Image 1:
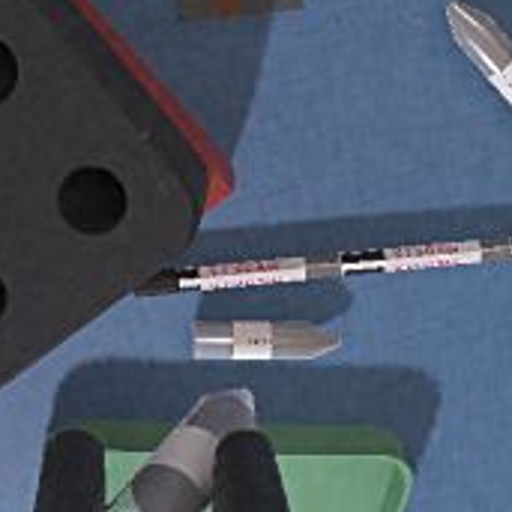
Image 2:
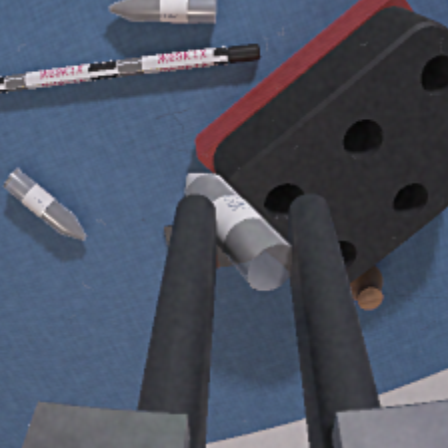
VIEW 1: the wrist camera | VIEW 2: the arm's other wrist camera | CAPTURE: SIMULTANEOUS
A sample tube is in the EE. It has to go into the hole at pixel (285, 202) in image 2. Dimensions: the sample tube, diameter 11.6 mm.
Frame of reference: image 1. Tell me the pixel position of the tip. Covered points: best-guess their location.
(245, 395)
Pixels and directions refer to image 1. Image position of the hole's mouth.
(92, 200)
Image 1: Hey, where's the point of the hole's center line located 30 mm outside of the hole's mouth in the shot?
(56, 242)
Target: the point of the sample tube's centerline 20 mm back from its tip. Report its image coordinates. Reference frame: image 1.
(204, 449)
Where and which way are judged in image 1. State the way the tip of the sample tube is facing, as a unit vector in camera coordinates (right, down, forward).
[0.44, -0.35, 0.83]
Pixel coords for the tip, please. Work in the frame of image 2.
(191, 177)
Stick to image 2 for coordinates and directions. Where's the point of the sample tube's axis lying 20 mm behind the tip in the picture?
(220, 210)
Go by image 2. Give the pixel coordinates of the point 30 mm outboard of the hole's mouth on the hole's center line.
(306, 250)
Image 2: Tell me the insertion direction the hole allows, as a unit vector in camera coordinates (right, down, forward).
[-0.14, -0.36, 0.92]
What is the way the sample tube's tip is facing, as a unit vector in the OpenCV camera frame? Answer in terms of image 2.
[-0.44, -0.31, 0.84]
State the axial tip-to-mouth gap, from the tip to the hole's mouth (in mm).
29.3
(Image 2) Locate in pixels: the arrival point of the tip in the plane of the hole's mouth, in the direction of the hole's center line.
(185, 135)
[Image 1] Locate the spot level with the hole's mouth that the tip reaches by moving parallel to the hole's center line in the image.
(248, 332)
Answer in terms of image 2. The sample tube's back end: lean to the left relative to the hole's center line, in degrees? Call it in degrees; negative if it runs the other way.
-17
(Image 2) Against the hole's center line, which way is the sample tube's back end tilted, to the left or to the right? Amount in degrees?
17 degrees right
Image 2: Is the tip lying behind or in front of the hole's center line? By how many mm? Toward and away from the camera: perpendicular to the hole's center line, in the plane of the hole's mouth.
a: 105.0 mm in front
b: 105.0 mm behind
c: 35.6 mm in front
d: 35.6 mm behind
c
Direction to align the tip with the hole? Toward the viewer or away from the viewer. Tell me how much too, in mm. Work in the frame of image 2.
35.6 mm away
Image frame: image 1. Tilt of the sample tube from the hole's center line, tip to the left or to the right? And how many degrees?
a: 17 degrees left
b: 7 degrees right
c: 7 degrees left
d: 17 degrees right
d
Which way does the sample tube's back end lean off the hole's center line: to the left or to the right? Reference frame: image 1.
left
